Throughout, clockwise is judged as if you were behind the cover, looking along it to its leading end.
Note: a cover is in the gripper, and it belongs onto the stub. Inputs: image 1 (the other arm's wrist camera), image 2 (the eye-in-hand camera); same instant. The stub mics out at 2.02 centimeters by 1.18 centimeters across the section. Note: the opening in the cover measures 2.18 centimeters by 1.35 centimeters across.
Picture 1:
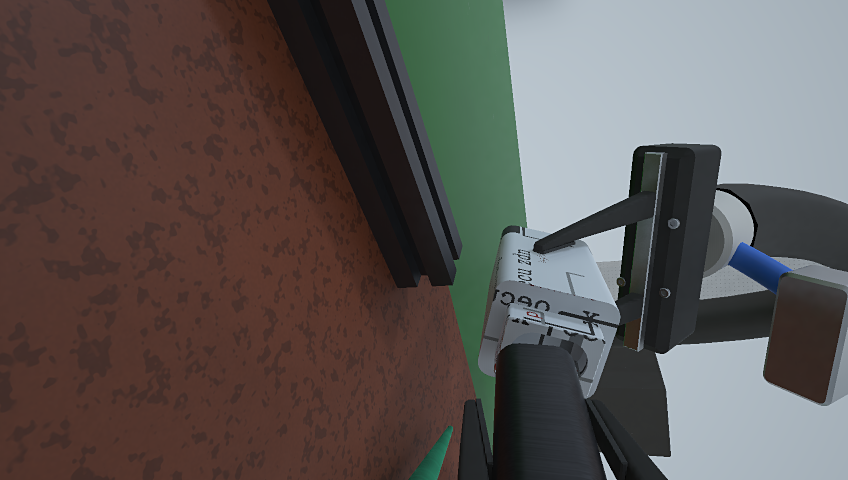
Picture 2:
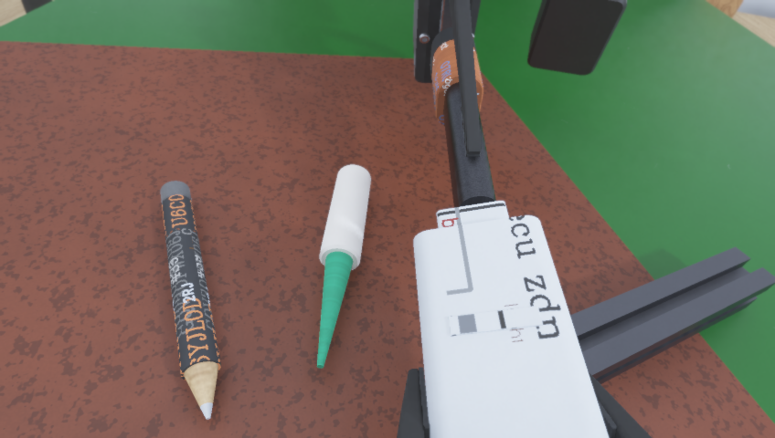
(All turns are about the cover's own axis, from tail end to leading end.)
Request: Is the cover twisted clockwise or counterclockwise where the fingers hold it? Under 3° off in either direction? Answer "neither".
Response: counterclockwise
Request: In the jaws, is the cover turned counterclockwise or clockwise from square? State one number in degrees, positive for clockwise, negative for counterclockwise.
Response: -11
